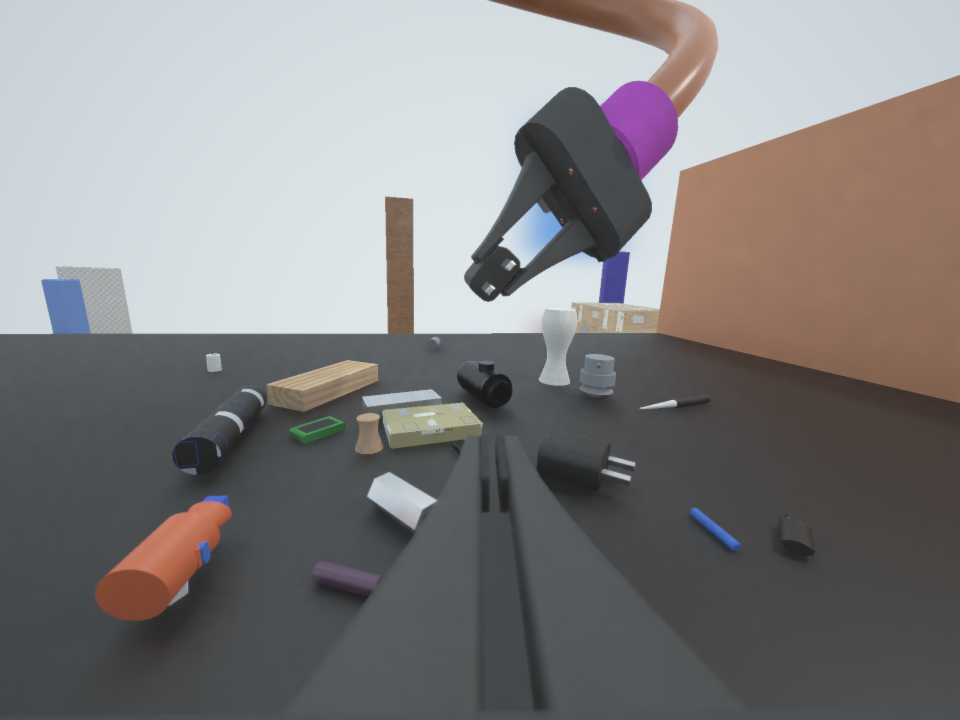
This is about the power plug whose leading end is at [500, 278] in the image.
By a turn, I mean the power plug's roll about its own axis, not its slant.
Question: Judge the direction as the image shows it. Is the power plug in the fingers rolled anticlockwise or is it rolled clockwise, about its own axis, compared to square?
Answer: anticlockwise
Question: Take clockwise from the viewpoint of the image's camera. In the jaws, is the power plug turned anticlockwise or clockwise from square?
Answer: anticlockwise
